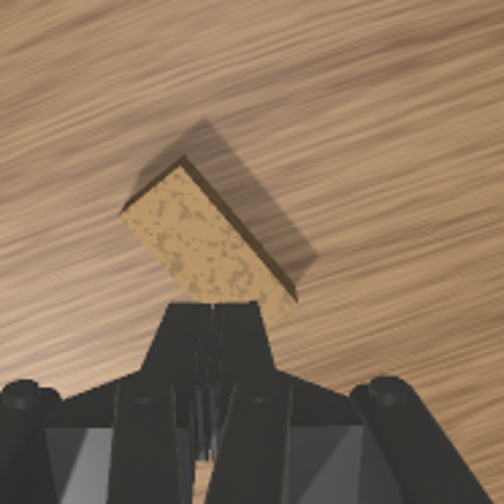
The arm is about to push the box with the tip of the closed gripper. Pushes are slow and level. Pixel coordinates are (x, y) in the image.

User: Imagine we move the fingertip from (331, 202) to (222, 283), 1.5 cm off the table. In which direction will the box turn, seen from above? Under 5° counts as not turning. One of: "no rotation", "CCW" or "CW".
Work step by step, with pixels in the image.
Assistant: In the image, it goes mostly left.
The center of mass is at (210, 252). Projected to the push's height, it's at (210, 257).
The push's line passes below the center of mass.
Pushing left, below the center of mass, turns it clockwise.
Answer: CW
